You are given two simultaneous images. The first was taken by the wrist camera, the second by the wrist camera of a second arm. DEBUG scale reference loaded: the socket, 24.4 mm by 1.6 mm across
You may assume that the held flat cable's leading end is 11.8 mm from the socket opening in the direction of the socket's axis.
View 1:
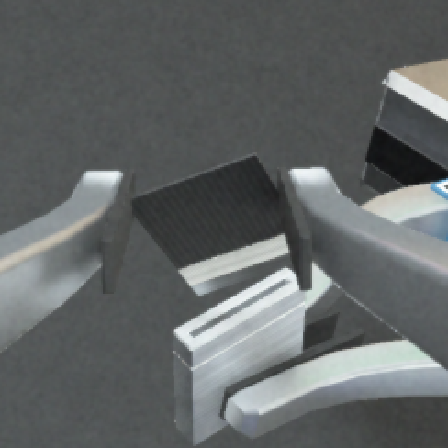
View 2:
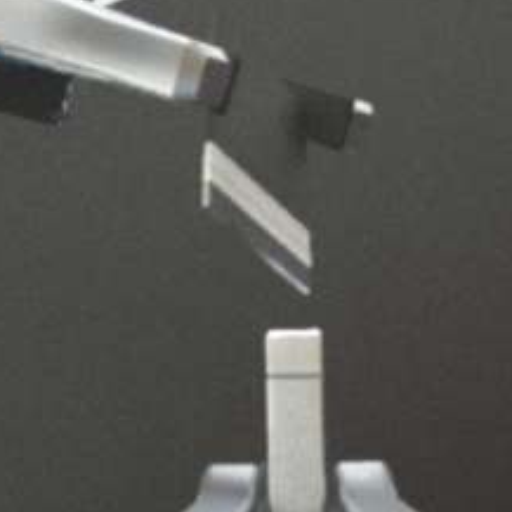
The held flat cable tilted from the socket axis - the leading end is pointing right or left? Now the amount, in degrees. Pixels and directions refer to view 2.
1° left
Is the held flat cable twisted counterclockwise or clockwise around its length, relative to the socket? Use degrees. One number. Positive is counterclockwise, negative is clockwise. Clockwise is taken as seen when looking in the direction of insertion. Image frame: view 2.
-33
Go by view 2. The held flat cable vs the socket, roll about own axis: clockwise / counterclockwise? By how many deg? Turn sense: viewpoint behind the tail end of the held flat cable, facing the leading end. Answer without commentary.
33° clockwise
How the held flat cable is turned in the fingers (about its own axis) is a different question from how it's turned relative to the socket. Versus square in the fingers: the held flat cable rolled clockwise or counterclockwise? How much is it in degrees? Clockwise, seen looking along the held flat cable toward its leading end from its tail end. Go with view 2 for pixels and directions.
7° counterclockwise
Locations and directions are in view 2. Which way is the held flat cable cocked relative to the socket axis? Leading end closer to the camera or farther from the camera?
Closer
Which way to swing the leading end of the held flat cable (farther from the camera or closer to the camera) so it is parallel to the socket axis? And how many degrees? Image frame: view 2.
26° farther
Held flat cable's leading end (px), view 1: [255, 274]
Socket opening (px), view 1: [241, 305]
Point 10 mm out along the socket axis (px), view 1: [241, 268]
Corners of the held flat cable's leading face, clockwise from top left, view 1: [198, 291], [313, 252], [314, 256], [199, 295]
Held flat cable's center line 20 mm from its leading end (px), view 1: [217, 219]
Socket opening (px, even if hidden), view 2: [294, 340]
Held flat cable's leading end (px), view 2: [259, 251]
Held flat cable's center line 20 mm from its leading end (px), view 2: [260, 133]
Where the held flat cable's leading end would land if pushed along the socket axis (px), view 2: [260, 340]
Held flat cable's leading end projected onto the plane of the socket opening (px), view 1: [254, 319]
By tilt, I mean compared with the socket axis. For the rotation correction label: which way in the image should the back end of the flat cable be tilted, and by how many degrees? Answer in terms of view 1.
Right, 20°
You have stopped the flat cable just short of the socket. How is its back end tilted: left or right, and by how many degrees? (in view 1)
Left, 20°
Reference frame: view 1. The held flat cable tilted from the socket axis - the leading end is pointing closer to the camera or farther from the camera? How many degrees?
17° farther
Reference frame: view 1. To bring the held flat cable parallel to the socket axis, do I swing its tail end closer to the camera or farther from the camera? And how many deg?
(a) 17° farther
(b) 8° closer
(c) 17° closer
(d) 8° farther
a
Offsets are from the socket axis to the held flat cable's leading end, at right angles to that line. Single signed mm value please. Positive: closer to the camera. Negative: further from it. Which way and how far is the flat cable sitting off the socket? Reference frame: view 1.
3.5
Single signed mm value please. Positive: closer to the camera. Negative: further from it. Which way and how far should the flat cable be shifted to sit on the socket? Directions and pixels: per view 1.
-3.5
